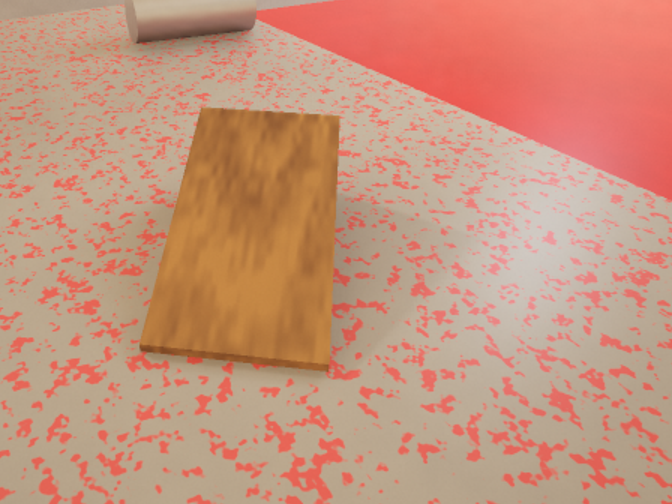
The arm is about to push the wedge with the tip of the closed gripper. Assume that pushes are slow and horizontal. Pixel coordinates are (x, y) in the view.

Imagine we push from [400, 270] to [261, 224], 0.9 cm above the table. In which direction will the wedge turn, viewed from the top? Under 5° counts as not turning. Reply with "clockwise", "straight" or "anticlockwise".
clockwise
